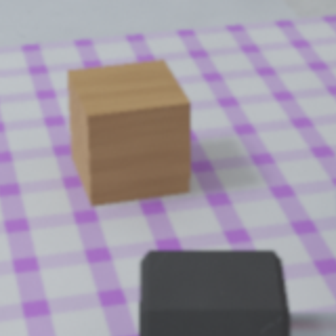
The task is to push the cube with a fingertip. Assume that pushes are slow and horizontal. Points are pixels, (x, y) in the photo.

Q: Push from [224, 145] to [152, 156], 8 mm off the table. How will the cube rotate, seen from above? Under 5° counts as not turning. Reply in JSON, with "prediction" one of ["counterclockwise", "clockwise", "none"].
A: {"prediction": "none"}
